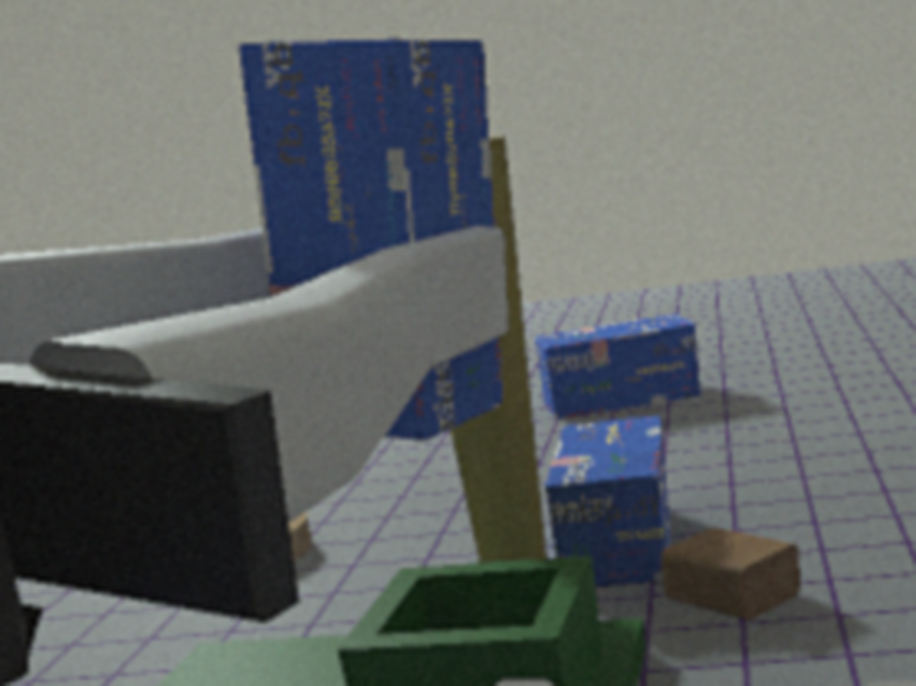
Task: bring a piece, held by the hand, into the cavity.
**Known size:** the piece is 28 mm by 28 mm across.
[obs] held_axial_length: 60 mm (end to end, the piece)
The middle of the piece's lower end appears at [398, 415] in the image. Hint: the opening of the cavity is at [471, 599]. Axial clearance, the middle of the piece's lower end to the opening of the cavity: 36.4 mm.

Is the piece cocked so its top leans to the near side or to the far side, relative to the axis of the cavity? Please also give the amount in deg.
2° to the near side
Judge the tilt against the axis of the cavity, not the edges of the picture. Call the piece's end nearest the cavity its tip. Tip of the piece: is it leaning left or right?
Left.
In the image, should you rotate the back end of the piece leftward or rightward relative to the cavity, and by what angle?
Leftward, 6°
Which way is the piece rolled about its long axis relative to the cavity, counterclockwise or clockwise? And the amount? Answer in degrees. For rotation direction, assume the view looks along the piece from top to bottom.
15° clockwise
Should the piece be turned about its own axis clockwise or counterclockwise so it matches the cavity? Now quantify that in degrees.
15° counterclockwise
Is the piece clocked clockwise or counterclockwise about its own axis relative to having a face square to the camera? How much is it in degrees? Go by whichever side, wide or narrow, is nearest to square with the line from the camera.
33° clockwise
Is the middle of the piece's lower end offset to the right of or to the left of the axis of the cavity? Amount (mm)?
7.1 mm left
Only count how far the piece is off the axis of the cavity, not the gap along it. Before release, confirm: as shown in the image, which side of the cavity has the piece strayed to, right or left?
Left
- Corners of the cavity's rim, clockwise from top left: [418, 576], [560, 566], [532, 626], [374, 635]
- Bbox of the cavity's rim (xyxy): [374, 566, 560, 635]
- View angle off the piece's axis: 76°
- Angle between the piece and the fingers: 90°
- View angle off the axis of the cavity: 69°
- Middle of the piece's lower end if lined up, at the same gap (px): [438, 412]
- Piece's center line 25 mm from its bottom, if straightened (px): [370, 271]
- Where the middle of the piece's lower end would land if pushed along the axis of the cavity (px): [434, 602]
